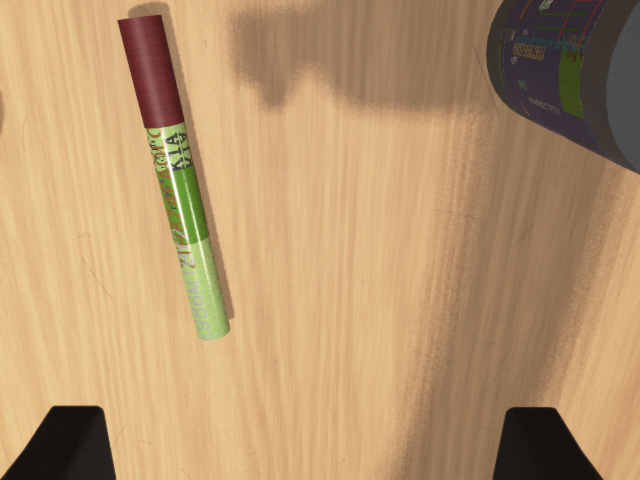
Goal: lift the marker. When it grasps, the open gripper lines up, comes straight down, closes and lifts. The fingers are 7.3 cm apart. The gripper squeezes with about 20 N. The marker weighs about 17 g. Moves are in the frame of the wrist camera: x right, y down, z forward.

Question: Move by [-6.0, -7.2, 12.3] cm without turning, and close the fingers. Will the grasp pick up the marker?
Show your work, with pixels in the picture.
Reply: Open fingertips: [85, 160] and [258, 163]
Their height above the table: 0.5 cm
Way in: clear.
The fingers overlap it by 1.1 cm from their tips.
Width at the pads: 1.7 cm
Once gripped, the pads press on it head-on.
Weight: about 17 g
Center of mass: [181, 193], 1.3 cm horizontally from the middle of where it's gripped
The pads can hold that.
Answer: Yes

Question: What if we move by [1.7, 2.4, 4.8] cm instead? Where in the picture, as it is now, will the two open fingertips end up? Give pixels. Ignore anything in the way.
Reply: [239, 463] and [498, 464]

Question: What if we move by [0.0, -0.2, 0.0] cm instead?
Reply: [111, 434] and [497, 435]
